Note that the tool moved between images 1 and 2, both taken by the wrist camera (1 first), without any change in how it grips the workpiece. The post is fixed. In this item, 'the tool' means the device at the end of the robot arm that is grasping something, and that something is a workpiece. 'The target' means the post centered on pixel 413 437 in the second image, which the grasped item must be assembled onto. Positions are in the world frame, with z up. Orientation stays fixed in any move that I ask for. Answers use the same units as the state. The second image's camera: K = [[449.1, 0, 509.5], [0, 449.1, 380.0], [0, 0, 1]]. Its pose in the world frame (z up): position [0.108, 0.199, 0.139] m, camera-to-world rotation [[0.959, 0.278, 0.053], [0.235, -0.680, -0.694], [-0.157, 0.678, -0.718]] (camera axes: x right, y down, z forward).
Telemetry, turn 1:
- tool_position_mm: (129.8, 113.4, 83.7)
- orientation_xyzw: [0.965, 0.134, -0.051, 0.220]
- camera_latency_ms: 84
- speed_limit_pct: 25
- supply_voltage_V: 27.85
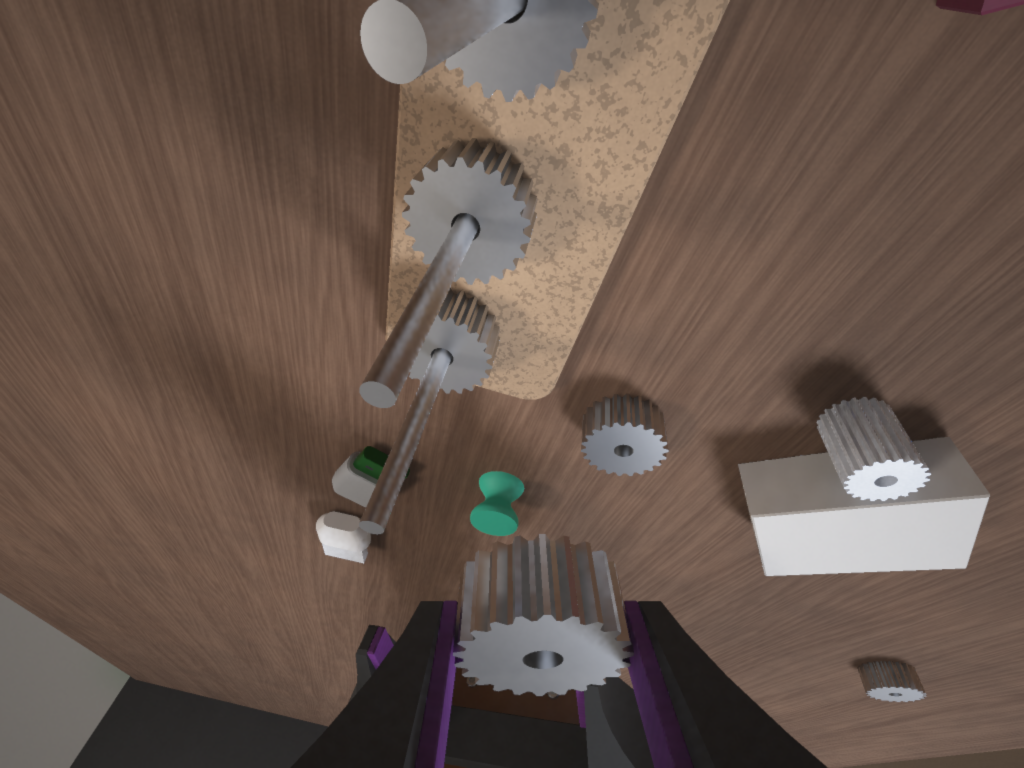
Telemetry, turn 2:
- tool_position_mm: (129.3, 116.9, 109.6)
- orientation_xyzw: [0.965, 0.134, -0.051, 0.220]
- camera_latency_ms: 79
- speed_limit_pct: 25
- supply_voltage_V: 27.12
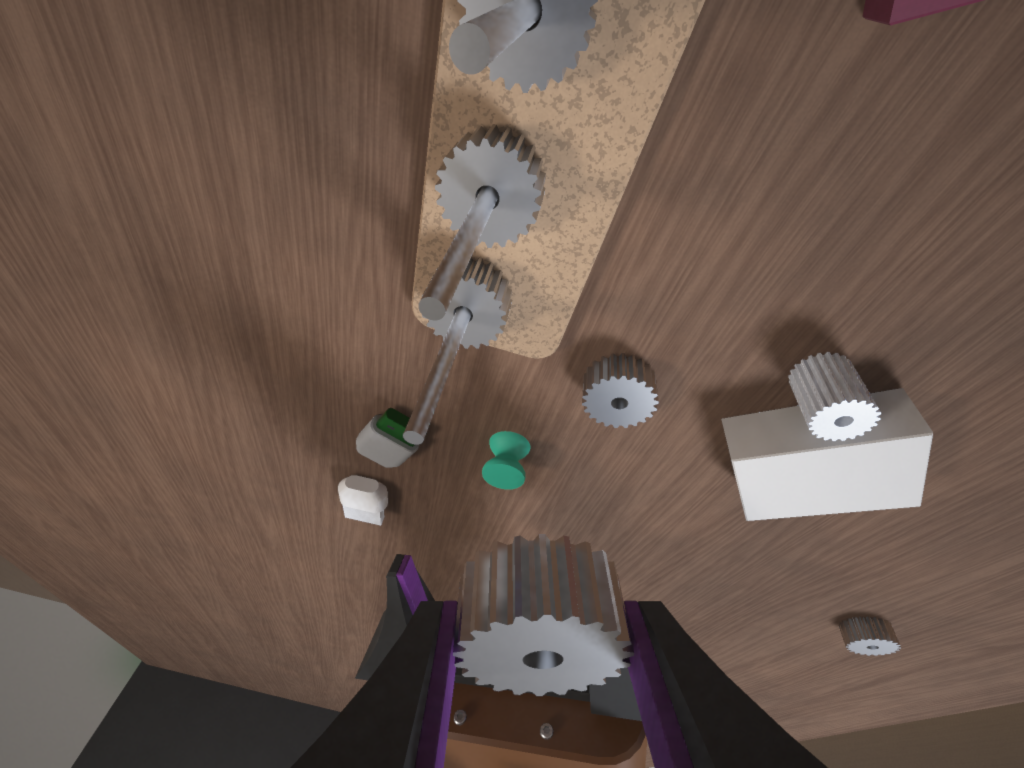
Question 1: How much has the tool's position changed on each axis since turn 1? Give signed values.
(-0.5, 3.5, 25.9)

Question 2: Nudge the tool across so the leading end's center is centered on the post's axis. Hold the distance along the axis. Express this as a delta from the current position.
(-32.8, -10.1, 0.0)

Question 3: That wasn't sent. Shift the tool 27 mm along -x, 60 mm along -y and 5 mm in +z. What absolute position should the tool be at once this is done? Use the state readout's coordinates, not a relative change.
(102.3, 56.9, 114.6)
